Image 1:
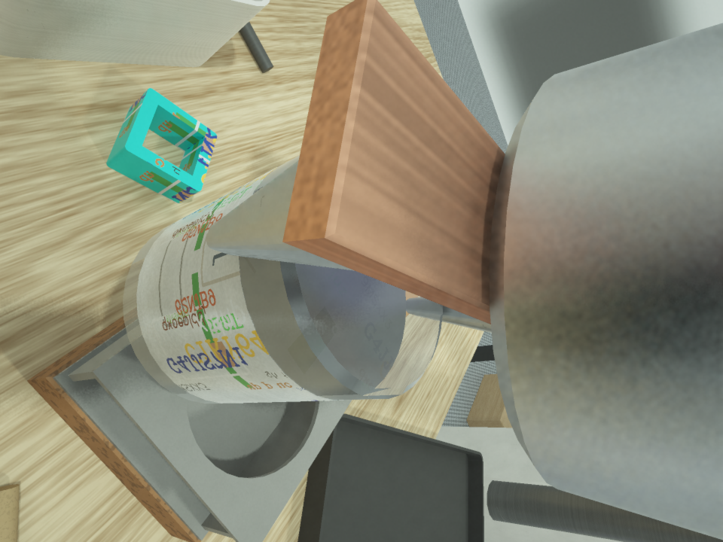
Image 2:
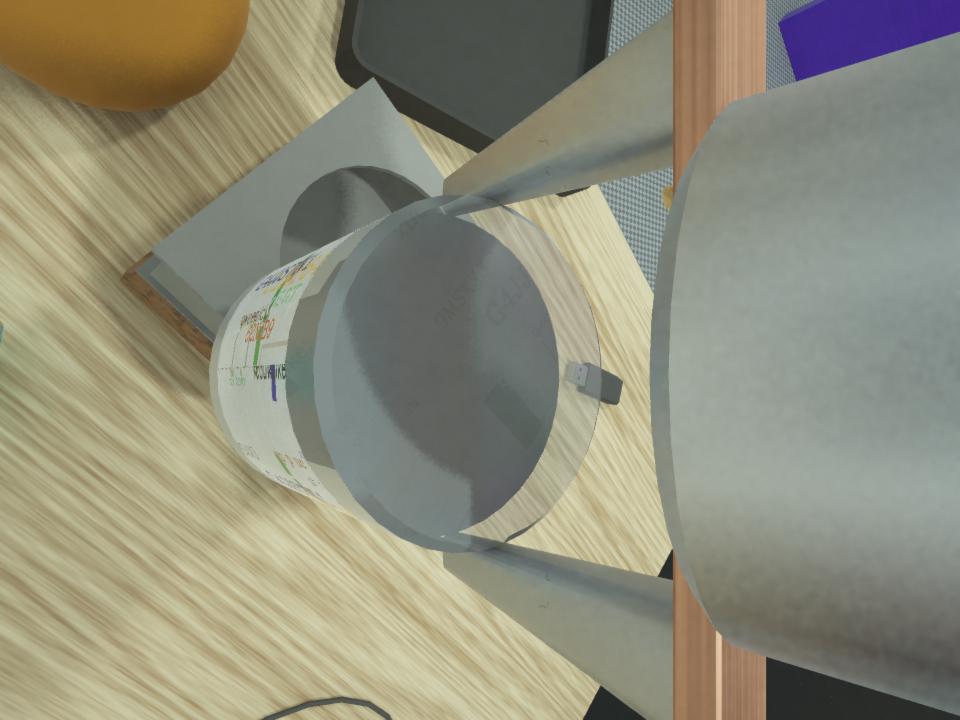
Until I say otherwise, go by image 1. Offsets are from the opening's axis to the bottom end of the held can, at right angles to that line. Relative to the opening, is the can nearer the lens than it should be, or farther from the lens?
Nearer
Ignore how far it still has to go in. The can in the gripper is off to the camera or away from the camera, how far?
To the camera, 28.8 mm.
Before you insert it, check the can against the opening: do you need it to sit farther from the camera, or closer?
Farther
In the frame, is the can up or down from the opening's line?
It's up from the line in the frame.
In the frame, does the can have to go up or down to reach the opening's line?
It has to go down in the frame.
